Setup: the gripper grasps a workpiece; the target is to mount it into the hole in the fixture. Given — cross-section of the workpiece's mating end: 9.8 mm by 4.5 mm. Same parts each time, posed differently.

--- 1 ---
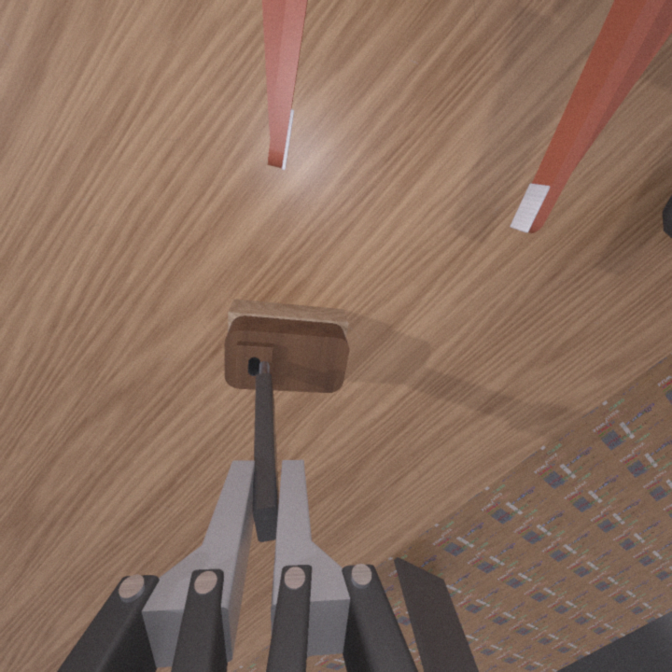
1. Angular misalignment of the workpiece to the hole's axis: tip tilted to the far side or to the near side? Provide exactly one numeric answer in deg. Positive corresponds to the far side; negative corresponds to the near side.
-4
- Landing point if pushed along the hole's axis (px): (264, 367)
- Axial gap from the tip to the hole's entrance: 0.6 mm

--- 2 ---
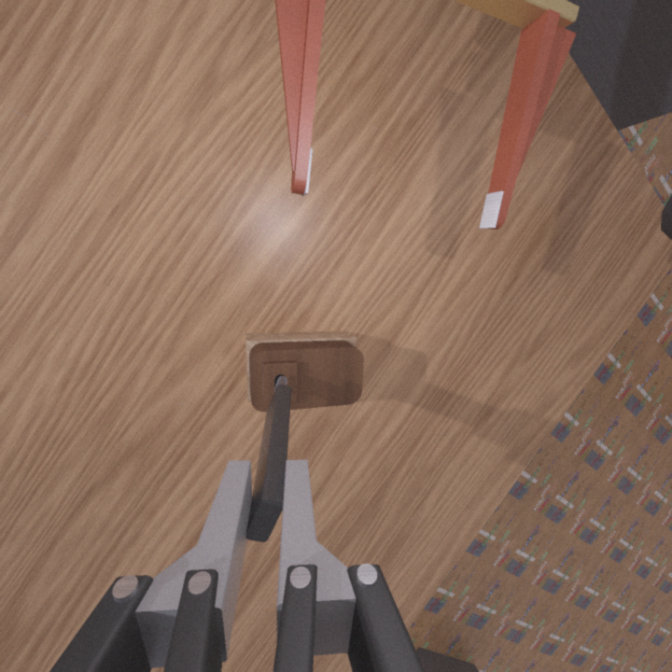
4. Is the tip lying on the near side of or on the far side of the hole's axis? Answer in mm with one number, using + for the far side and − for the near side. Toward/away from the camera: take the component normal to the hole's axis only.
-1.4
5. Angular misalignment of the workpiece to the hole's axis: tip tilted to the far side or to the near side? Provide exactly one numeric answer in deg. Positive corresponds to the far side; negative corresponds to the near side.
-7
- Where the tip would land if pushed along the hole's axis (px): (280, 381)
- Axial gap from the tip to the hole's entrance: 2.3 mm

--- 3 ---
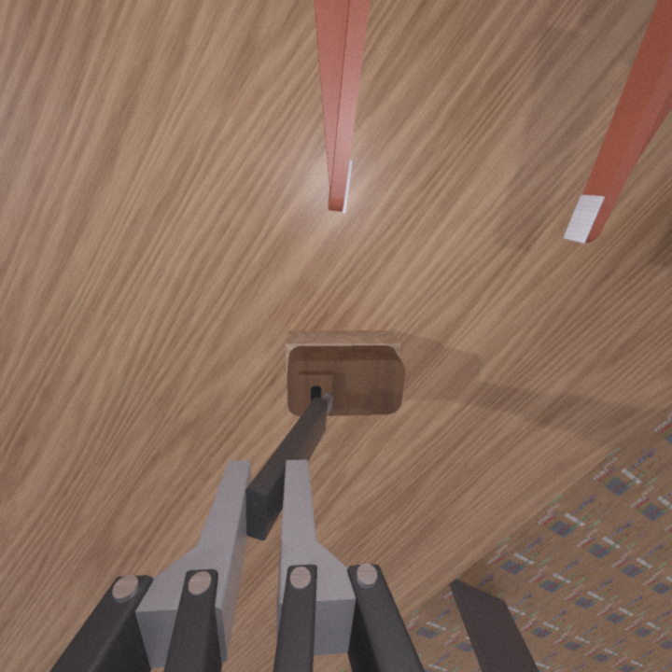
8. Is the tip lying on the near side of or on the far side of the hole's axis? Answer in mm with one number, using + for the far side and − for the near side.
+4.0
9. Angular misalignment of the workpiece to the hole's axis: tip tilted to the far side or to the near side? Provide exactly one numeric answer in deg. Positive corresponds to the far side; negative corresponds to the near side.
+10
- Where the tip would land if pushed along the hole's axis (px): (328, 399)
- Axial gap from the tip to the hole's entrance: 1.2 mm

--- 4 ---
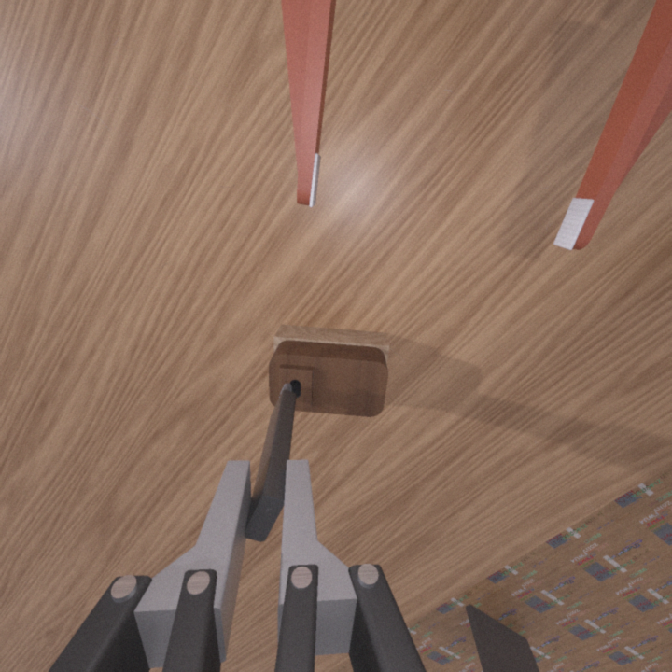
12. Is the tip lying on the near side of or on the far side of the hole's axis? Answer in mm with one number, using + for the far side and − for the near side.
+2.2
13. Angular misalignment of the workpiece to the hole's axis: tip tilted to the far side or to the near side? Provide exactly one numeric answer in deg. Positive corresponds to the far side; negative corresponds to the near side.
+5
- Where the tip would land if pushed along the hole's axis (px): (286, 389)
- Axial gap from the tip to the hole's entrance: 0.9 mm

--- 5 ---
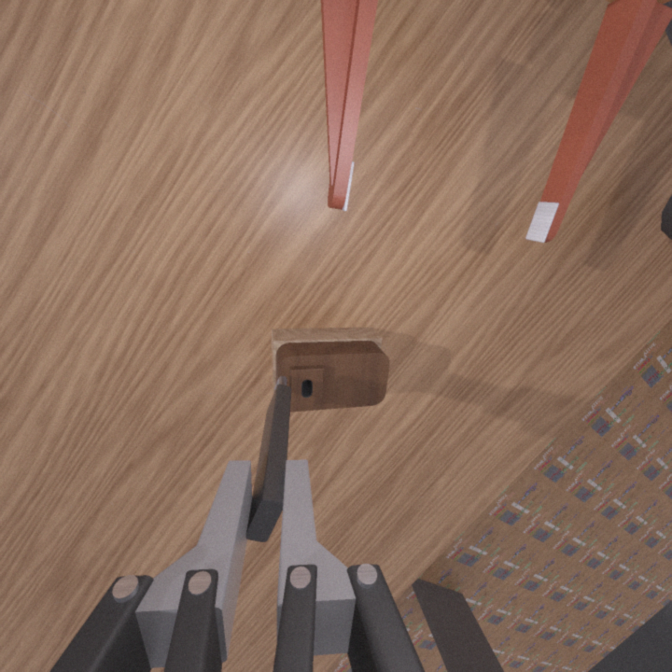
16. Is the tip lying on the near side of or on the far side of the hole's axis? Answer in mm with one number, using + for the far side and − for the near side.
-7.5
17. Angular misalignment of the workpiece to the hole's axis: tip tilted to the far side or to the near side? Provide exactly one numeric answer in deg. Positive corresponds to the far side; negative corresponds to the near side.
0
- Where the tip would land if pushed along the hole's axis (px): (280, 382)
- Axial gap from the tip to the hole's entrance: 0.9 mm

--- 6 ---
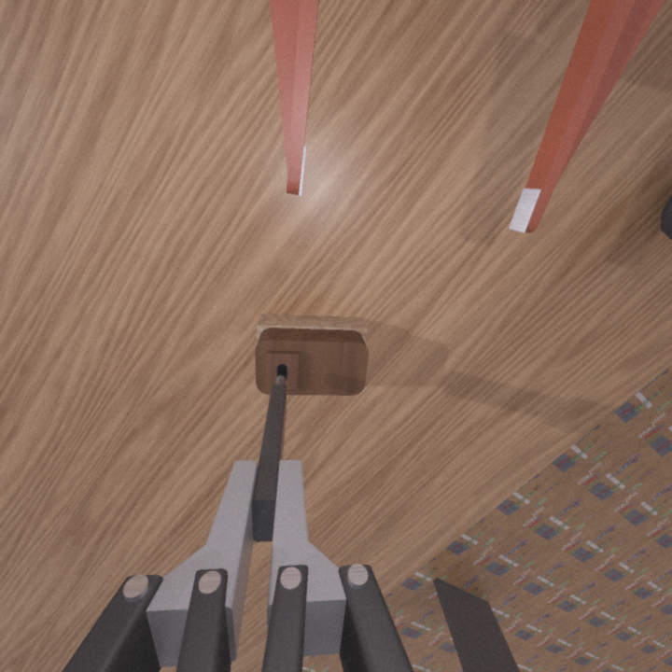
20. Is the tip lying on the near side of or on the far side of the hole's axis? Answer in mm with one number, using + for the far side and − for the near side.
0.0
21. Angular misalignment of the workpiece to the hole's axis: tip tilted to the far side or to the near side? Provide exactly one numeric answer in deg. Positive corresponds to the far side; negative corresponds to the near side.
0
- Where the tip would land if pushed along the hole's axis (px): (282, 373)
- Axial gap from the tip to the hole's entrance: 11.0 mm

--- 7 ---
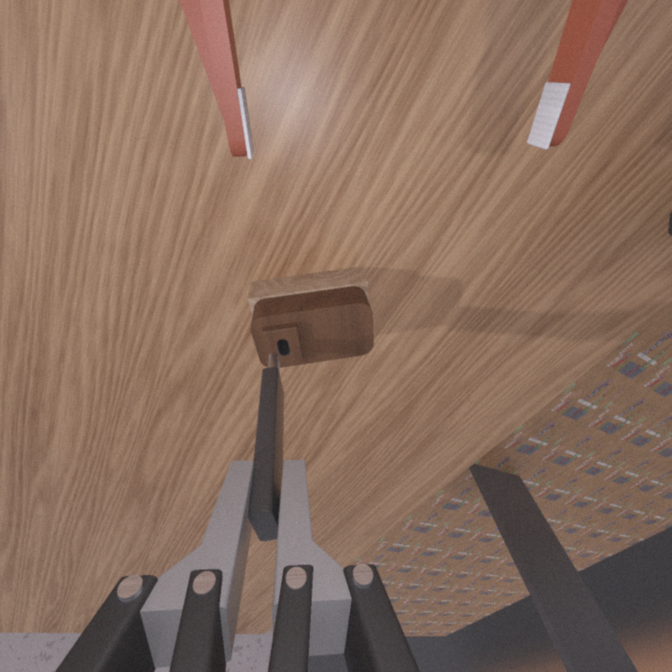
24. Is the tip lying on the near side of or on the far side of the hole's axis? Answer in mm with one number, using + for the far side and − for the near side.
+1.1
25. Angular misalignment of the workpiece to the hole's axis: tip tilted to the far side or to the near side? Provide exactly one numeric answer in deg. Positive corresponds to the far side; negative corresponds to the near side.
0
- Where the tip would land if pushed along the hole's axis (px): (275, 349)
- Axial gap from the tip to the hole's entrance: 8.7 mm

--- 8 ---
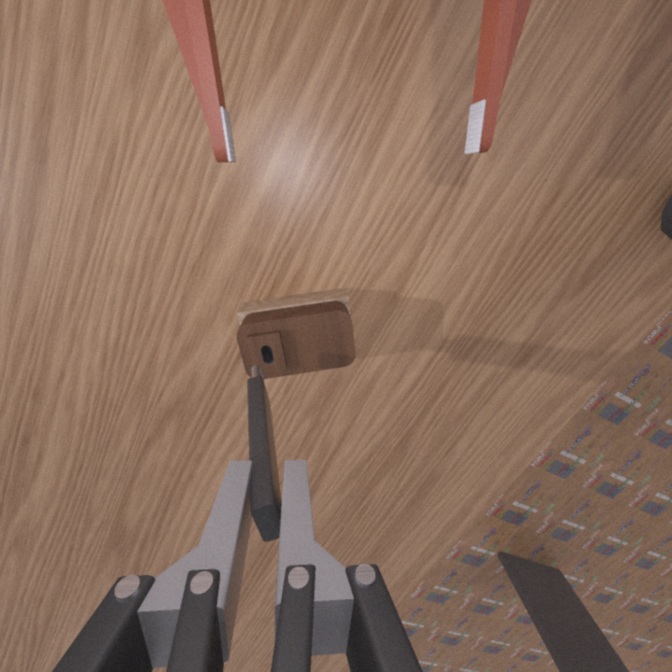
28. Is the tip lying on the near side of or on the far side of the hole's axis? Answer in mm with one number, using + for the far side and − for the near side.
+3.8
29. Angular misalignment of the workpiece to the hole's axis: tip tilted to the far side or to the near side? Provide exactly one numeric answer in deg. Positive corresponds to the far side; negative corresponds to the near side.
-4
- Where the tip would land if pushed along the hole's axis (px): (260, 359)
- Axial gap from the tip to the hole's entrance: 14.4 mm
